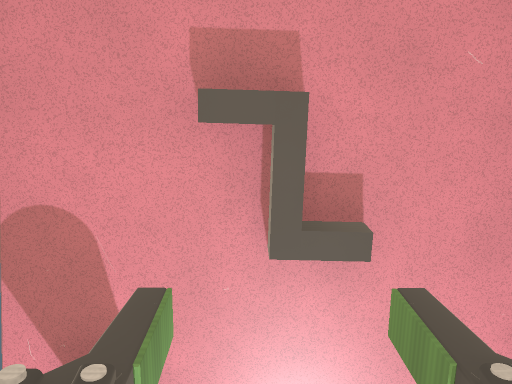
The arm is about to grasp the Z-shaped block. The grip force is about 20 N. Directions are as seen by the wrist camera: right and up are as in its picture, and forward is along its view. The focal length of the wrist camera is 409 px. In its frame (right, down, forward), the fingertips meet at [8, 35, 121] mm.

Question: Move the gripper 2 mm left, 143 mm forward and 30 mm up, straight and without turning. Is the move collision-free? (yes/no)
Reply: yes

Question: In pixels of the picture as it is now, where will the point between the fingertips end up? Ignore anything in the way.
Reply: [264, 200]

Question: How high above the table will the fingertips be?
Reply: 39 mm

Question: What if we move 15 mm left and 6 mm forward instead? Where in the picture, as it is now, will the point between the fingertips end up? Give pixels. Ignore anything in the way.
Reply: [231, 306]
